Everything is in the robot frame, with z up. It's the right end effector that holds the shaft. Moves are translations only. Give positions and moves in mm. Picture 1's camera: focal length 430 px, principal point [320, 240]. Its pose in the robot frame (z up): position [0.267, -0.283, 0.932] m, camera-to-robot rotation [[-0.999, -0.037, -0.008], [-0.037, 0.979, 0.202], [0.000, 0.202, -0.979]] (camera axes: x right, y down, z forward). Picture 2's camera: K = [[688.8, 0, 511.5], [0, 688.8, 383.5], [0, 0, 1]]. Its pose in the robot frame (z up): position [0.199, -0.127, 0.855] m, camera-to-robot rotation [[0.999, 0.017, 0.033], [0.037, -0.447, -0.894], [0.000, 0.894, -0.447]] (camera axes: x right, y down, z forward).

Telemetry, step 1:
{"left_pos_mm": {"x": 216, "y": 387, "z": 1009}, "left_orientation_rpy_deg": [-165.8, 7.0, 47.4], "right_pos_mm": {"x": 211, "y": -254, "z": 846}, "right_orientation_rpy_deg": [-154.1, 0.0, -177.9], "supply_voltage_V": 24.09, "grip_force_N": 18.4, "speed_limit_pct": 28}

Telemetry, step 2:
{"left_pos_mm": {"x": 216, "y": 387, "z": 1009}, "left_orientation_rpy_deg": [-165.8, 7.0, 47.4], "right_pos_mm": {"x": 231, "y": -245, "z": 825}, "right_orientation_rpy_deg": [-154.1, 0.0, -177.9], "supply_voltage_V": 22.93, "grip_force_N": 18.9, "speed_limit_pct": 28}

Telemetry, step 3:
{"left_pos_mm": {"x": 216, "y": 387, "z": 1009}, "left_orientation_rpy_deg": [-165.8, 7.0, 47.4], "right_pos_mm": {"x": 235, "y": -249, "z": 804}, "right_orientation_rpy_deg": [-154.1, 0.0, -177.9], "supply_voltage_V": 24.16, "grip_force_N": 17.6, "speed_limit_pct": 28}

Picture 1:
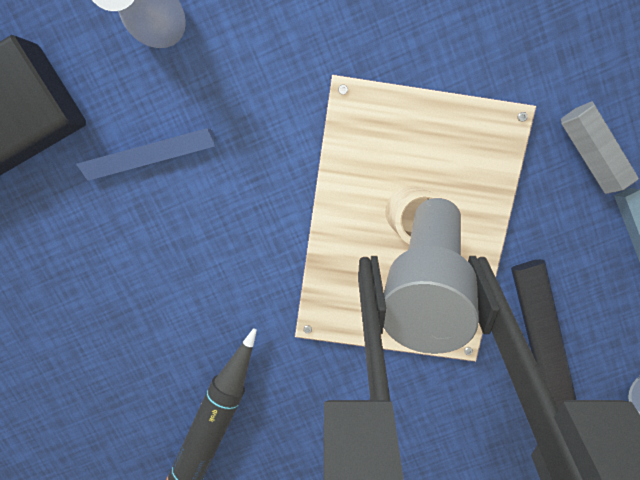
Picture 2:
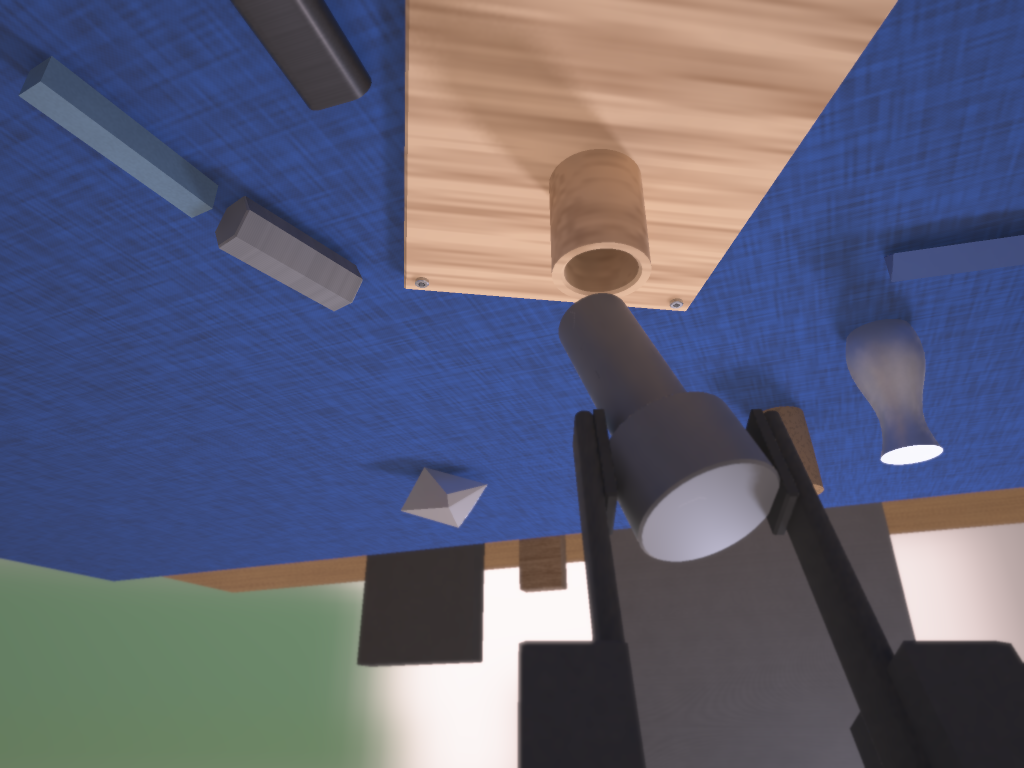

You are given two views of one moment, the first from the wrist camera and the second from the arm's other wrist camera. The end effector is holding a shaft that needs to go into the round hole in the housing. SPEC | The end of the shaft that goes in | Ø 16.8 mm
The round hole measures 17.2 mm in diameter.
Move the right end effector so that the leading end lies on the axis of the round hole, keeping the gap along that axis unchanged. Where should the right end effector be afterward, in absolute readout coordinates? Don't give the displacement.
{"x": 237, "y": -246, "z": 804}
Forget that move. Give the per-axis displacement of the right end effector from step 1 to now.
{"x": 24, "y": 5, "z": -42}
